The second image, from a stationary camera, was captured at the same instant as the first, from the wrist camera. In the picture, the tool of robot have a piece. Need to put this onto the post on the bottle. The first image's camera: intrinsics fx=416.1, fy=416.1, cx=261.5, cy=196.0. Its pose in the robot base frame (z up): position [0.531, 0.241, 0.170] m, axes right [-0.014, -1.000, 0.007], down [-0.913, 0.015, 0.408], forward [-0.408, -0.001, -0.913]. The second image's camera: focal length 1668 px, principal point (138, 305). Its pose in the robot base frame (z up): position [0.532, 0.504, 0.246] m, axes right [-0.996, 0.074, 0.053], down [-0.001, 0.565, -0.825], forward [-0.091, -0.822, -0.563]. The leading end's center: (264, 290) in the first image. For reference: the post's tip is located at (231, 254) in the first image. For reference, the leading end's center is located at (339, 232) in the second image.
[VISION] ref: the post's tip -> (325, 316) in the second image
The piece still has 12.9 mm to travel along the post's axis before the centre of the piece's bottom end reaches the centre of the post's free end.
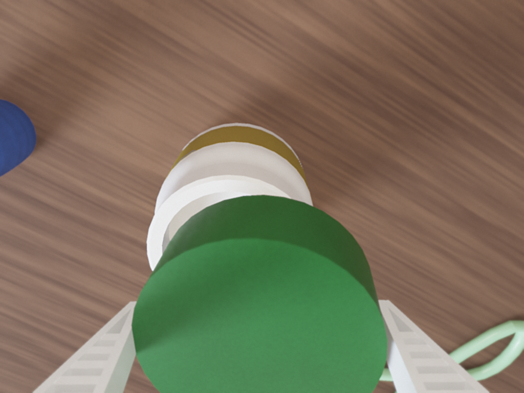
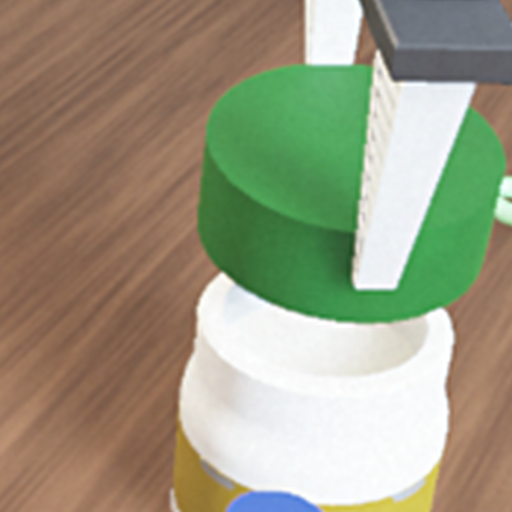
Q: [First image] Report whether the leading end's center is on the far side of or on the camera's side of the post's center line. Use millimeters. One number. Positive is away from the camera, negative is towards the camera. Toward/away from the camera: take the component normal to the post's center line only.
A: 2
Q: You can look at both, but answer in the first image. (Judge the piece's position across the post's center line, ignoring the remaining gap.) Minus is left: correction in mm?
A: -9 mm
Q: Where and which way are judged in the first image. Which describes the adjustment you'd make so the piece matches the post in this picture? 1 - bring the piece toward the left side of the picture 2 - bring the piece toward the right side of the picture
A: 1
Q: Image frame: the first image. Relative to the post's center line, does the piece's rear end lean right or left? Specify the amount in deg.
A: Left, 6°
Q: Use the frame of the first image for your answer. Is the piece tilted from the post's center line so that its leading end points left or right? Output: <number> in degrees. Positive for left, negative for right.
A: -6
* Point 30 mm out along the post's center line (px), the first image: (222, 329)
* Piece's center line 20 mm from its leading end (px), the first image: (256, 348)
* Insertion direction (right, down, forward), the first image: [-0.01, -0.41, 0.91]
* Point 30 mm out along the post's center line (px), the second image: (344, 177)
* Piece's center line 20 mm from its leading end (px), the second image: (355, 144)
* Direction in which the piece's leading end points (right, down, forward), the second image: [-0.06, 0.77, 0.64]
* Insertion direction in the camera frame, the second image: [-0.05, 0.82, 0.56]
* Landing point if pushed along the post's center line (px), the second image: (331, 288)
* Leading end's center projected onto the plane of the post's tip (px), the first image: (263, 262)
